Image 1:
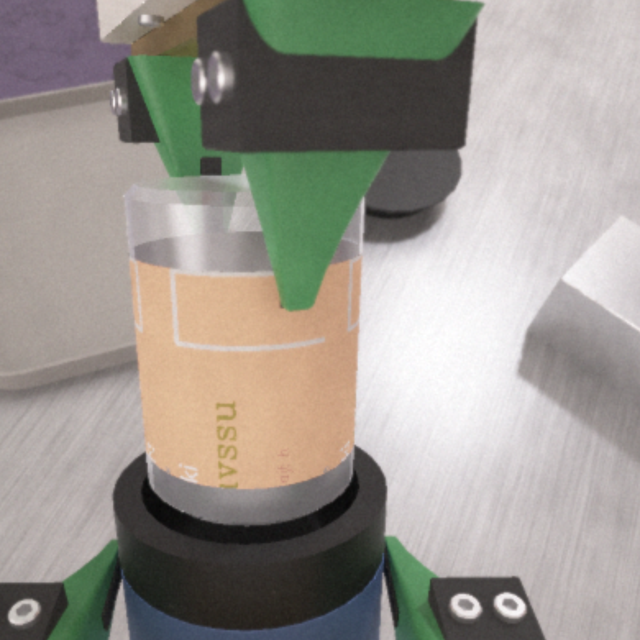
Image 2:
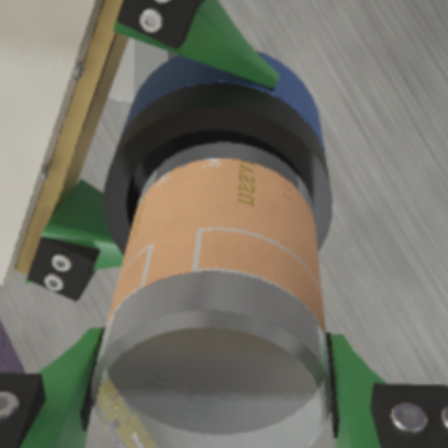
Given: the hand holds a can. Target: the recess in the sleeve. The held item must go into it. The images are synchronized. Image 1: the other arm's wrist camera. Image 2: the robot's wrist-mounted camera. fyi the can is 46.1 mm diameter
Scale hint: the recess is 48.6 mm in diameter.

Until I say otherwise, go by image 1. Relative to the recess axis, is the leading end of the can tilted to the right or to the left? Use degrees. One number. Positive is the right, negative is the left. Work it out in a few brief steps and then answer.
Leading end at (251, 472)
50 mm back along its center line: (246, 253)
If it were straight, that would be at (243, 253)
The difference has a component of 2.9 px to the right
At about 4.98 px/mm, that's 2.9 / 4.98 = 0.6 mm
Its tail end leans asin(0.6 / 50) = 1° that way, so its leading end points to the left
Final answer: -1
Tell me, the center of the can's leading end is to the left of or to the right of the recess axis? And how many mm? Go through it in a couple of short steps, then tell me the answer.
Leading end at (251, 472), recess at (250, 479)
Gap along the axis ≈ 0.4 mm
Pushed straight in, it lands at (251, 474)
Its miss has a component of 0.7 px to the right
Scale that way ≈ 4.4 px/mm
Offset = 0.7 / 4.4 = 0.2 mm
Final answer: 0.2 mm right
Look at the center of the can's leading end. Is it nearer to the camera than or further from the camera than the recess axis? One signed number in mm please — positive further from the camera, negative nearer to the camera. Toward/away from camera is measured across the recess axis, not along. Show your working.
Image 1: leading end at (251, 472), recess at (250, 479)
Image 2: leading end at (226, 214), recess at (217, 210)
Let g be the gap along the axis, d the offset away from image 1's camera, and s the offset to the right in image 1
s ≈ 0.2 mm
In image 1 it looks 1.6 mm out along the axis: 0.87 g + 0.5 d = 1.6
In image 2 it looks 2.3 mm across the axis (right is positive): 0.97 d - 0.25 s = 2.3
Solving: g = 0.4 mm, d = 2.4 mm
Final answer: 2.4
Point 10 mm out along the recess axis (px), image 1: (249, 440)
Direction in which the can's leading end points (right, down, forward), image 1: [0.00, 0.93, 0.36]
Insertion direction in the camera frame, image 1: [0.01, 0.93, 0.36]
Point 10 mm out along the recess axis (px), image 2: (215, 233)
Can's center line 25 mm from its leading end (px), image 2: (221, 276)
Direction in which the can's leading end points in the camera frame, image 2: [0.03, -0.50, 0.87]
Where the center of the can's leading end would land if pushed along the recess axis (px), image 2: (226, 214)
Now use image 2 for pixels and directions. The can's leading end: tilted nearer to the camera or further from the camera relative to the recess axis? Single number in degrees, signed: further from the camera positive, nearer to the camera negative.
-1
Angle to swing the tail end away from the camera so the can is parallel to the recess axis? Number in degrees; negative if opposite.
-1
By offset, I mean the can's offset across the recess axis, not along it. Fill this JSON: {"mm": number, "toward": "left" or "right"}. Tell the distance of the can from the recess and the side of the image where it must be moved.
{"mm": 2.3, "toward": "left"}
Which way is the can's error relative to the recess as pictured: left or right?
Right
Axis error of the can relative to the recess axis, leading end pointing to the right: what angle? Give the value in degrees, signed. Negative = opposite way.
0
